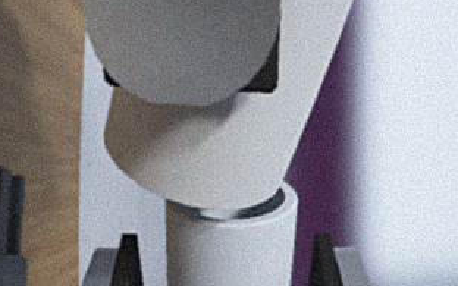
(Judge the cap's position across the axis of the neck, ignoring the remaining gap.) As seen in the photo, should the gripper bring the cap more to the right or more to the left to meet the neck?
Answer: It should bring it more to the right.
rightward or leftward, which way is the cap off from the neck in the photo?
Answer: leftward
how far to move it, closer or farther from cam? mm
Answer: farther, 3.0 mm
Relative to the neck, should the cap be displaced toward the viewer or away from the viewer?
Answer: Away from the viewer
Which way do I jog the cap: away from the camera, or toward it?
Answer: away
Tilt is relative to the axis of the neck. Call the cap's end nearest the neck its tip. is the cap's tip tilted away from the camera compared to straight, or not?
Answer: yes
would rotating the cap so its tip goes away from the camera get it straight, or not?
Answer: no
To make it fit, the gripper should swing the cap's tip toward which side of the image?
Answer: Right
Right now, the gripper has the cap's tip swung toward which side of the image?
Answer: Left
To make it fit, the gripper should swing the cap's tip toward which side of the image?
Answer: Right
